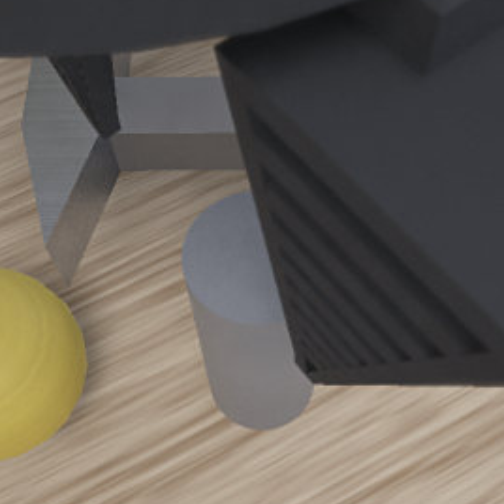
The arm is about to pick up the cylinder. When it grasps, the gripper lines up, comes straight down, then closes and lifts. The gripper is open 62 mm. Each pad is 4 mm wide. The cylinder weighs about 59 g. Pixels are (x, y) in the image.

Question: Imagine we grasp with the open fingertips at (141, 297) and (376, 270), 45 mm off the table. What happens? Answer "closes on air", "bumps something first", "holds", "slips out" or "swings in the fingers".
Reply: holds
